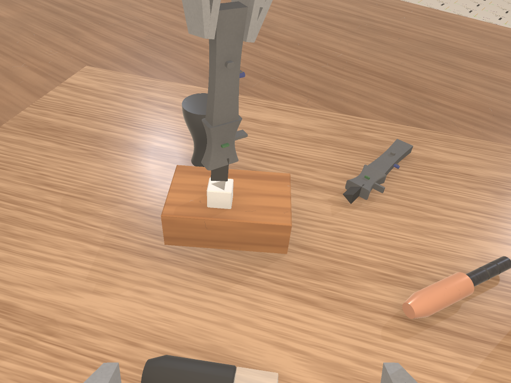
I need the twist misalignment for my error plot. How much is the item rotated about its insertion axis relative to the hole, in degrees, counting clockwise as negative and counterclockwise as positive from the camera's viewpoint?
36°
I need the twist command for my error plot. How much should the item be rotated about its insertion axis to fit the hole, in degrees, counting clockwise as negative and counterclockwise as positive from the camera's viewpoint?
-36°
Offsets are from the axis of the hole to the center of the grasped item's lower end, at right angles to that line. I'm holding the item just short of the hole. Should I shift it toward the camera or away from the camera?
I should shift it away from the camera.
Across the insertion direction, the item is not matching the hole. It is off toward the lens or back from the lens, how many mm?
Toward the lens, 7.9 mm.
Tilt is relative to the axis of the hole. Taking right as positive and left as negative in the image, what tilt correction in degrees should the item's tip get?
2°
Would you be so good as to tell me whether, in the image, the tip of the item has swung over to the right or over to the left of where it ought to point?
It has swung 2° over to the left.
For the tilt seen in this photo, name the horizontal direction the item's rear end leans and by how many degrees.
Right, 2°
